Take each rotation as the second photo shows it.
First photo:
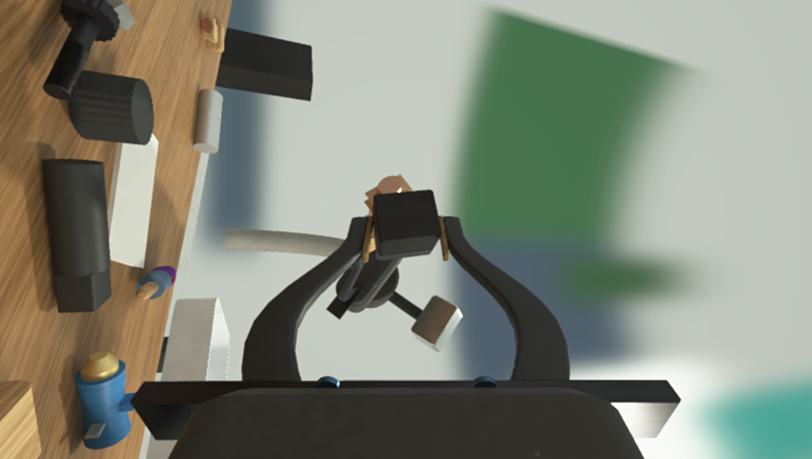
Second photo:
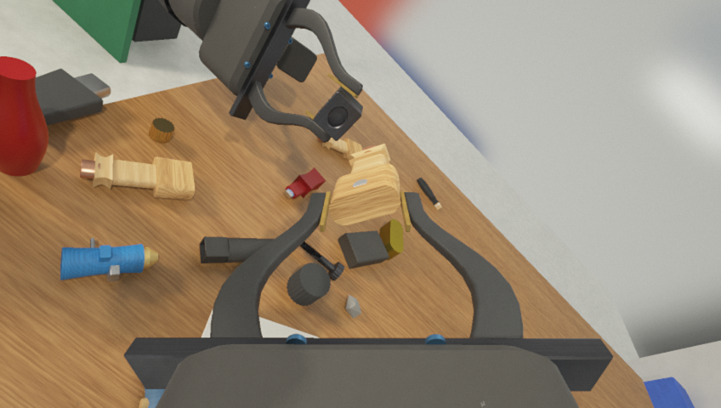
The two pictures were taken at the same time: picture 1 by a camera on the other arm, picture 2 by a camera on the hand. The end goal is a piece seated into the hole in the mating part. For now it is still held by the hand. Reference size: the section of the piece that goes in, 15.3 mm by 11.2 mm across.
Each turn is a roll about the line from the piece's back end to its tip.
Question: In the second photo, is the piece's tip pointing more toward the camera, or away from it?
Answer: away
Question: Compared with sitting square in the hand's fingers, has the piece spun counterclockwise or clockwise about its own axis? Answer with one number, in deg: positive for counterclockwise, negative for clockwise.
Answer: 19.4
